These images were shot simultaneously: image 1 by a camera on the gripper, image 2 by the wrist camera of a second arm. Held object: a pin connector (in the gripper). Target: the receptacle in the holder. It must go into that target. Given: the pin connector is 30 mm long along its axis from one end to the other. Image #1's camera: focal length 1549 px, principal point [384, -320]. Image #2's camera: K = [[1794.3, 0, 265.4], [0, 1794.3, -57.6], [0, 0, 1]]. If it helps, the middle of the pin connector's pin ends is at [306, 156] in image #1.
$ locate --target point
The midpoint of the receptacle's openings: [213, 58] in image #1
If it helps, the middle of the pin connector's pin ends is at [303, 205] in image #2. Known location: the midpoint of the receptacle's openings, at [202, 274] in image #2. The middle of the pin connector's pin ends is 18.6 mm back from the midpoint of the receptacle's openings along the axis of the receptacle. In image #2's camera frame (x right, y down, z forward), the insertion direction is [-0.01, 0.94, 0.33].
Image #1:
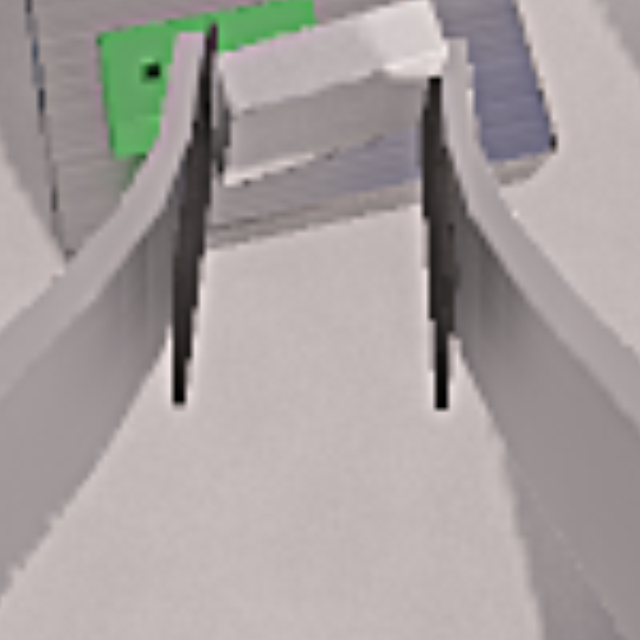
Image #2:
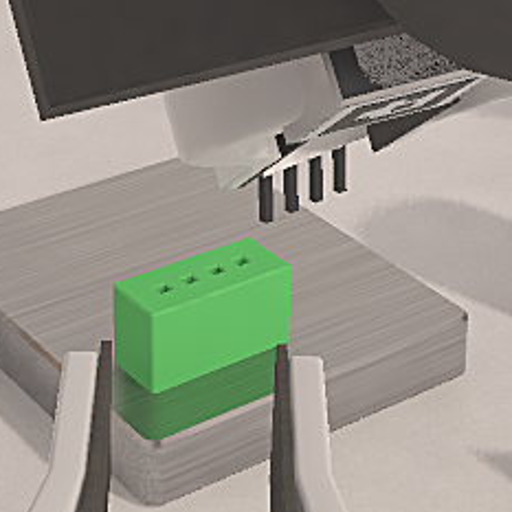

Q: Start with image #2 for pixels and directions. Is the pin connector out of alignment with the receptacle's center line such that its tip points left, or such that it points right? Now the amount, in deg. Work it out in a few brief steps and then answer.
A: Tip at [303, 205]
10 mm back along its center line: [302, 144]
If it were straight, that would be at [304, 145]
The difference has a component of 2.1 px left
At about 6.65 px/mm, that's 2.1 / 6.65 = 0.3 mm
Its tail end leans asin(0.3 / 10) = 2° that way, so its tip points right
=> right, 2°
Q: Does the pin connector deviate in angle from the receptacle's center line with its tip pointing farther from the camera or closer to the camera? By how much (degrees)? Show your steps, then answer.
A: Tip at [303, 205]
10 mm back along its center line: [302, 144]
If it were straight, that would be at [304, 145]
The difference has a component of 1.5 px farther from the camera
At about 2.94 px/mm, that's 1.5 / 2.94 = 0.5 mm
Its tail end leans asin(0.5 / 10) = 3° that way, so its tip points closer to the camera
=> closer, 3°
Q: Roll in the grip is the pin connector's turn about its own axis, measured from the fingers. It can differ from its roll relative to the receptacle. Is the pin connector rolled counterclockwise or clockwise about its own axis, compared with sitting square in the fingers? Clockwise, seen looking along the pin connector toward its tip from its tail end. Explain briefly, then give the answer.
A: Across its tip, its midline runs from [262, 222] to [343, 189]
Square in the fingers, that would run from [252, 215] to [353, 195]
So it's rolled about 20° counterclockwise
=> counterclockwise
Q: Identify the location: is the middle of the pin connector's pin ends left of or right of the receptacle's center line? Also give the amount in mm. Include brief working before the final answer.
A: Tip at [303, 205], receptacle at [202, 274]
Gap along the axis ≈ 18.6 mm
Pushed straight in, it lands at [301, 312]
Its miss has a component of 99.2 px right
Scale that way ≈ 6.31 px/mm
Offset = 99.2 / 6.31 = 15.7 mm
=> right, 15.7 mm
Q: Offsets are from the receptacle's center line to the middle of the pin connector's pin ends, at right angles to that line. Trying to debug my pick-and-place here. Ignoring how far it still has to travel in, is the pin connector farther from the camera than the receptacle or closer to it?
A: Closer
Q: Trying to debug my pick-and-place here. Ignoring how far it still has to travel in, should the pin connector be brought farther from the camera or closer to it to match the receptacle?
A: Farther
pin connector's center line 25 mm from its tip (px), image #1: [327, 71]
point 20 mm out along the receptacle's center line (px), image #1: [221, 2]
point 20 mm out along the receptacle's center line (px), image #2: [202, 162]
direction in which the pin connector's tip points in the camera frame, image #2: [0.02, 0.96, 0.29]
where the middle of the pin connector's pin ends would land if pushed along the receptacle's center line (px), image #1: [291, 197]
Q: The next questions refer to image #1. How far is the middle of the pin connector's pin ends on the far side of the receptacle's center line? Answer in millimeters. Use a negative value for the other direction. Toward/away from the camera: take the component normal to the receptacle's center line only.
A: -14.5
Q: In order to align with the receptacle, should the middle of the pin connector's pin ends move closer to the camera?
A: no
